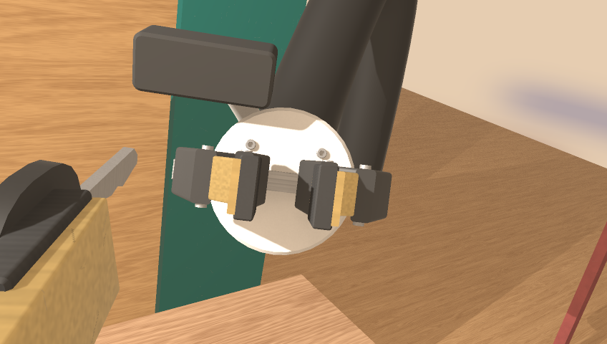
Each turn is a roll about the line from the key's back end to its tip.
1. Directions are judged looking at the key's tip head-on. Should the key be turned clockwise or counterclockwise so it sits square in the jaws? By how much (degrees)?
Clockwise, 9°
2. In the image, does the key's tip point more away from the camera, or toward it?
Away
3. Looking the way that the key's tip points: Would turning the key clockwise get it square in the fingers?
No
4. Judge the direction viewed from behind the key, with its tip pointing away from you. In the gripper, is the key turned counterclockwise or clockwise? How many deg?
Clockwise, 9°
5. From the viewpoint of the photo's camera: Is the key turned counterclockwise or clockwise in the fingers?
Clockwise
